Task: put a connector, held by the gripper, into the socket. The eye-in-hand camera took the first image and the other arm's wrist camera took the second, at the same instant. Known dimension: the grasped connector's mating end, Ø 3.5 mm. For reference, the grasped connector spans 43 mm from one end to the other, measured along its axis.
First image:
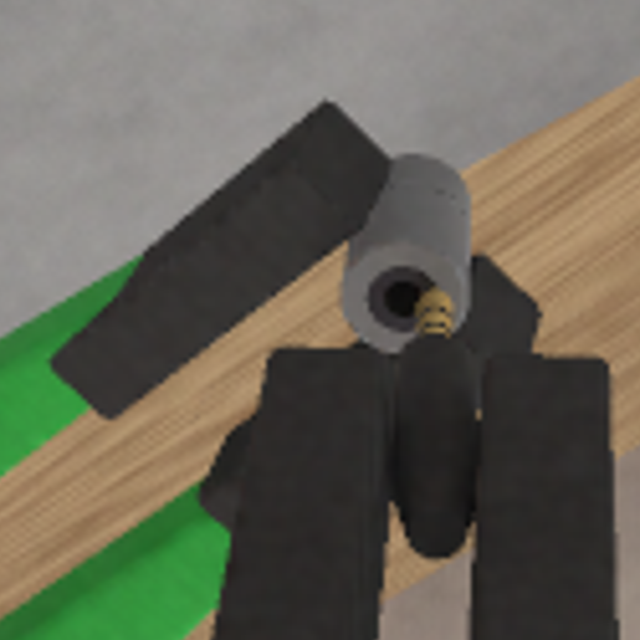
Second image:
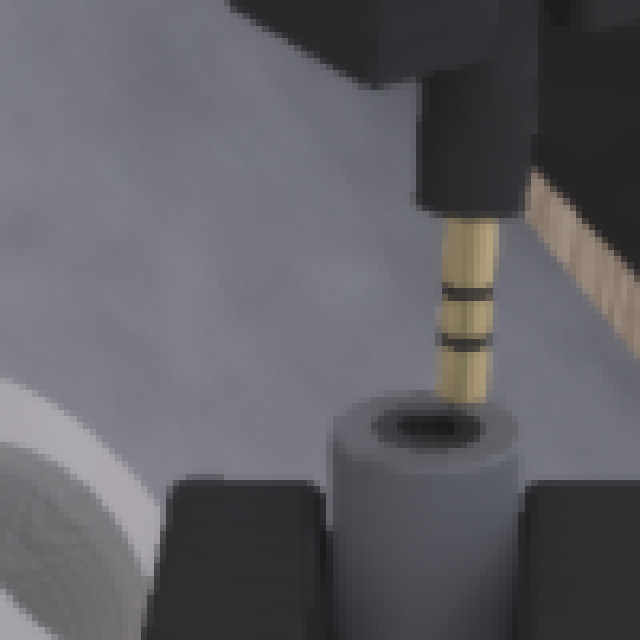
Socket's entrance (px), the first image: (403, 299)
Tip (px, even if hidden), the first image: (435, 303)
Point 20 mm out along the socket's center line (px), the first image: (393, 394)
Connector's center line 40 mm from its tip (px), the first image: (436, 515)
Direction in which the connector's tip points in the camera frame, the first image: [-0.03, -0.32, 0.95]
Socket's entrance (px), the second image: (427, 427)
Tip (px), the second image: (461, 400)
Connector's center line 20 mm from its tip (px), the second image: (475, 115)
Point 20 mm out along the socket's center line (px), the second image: (434, 142)
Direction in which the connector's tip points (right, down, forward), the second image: [-0.05, 0.97, 0.25]
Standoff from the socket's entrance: 1.0 mm
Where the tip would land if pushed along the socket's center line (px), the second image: (461, 414)
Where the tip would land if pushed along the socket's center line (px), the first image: (435, 298)
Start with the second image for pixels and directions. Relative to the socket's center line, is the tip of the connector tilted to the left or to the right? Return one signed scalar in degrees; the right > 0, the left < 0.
-1
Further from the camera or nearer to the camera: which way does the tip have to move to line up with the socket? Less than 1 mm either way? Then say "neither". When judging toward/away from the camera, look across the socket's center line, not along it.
Nearer
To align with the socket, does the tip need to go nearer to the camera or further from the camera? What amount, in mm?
Nearer, 2.4 mm
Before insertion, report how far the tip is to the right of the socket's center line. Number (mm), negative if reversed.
2.2
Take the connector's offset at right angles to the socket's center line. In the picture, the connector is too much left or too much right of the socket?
Too much right
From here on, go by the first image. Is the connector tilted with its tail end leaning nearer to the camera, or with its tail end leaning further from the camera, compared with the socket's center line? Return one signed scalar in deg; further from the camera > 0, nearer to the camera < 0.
-1
